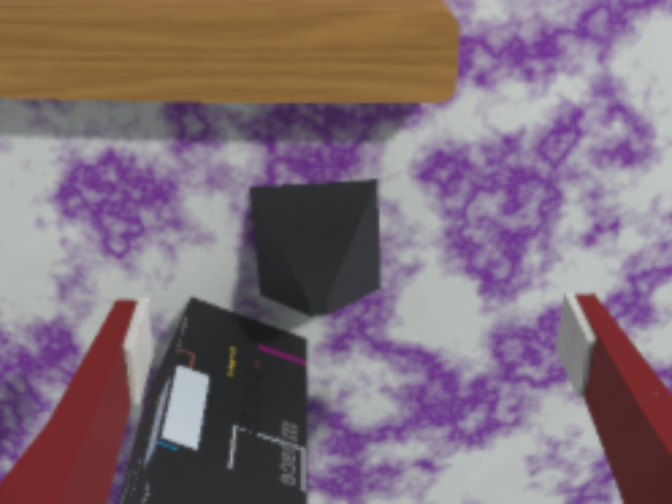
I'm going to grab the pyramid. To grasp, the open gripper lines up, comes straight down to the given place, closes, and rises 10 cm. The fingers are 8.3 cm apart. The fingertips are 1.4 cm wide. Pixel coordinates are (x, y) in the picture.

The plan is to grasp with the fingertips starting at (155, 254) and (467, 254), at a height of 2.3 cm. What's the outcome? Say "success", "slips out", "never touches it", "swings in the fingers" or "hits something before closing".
success
